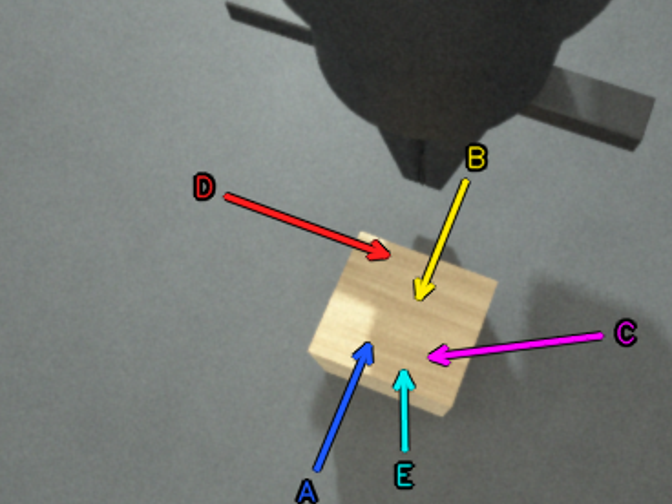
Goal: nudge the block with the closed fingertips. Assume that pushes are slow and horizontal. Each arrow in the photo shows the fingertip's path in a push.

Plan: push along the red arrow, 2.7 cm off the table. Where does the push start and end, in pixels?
From (226, 196) to (386, 254)

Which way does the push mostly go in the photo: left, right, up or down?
right

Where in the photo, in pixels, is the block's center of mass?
(404, 329)

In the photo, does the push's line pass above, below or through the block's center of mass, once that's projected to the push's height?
Above it

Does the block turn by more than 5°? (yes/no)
yes
